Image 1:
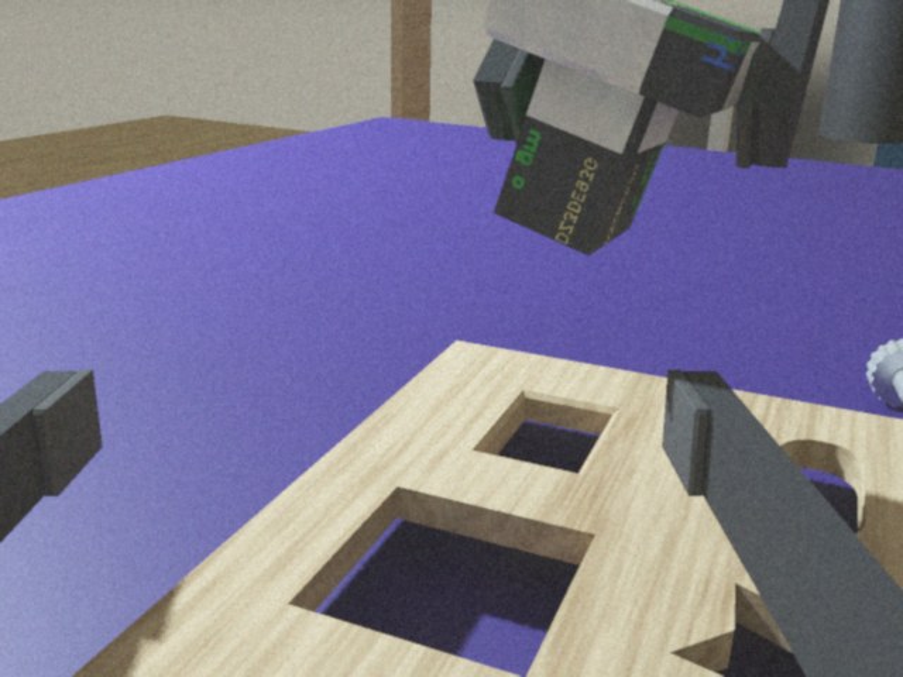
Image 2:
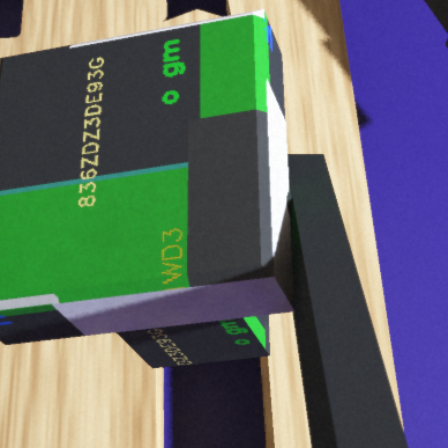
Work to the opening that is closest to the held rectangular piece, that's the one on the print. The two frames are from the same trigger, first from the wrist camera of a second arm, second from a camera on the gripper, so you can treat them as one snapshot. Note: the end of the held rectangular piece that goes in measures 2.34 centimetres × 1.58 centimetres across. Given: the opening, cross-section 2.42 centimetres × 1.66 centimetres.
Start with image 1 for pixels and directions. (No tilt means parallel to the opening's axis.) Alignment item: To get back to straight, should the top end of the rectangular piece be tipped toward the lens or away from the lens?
The top end should be tipped 2° away from the lens.
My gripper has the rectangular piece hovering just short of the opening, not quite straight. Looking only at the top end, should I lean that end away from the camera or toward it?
Away from the camera.
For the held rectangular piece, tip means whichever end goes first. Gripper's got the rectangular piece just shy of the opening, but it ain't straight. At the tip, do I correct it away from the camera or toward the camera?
Toward
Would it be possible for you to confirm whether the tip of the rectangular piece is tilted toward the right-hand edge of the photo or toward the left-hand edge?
It is tilted toward the left-hand edge.
